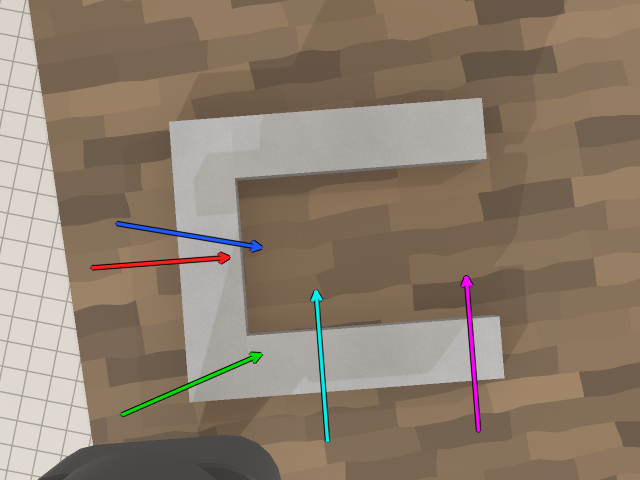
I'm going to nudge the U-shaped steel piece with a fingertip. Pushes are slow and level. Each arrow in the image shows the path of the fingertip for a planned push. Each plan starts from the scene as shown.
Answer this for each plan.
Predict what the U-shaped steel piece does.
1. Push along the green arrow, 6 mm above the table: It slides, and turns counterclockwise by about 15° (seen from above).
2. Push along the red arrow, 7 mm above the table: It slides along with almost no turn.
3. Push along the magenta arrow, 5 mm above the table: It slides, and turns counterclockwise by about 25° (seen from above).
